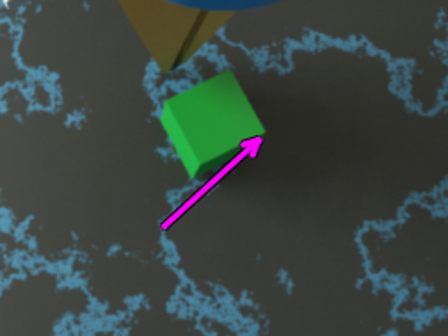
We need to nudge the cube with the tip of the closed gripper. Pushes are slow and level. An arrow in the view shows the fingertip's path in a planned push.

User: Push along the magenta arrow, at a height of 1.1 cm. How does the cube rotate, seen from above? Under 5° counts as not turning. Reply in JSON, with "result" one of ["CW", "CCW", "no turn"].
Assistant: {"result": "CCW"}
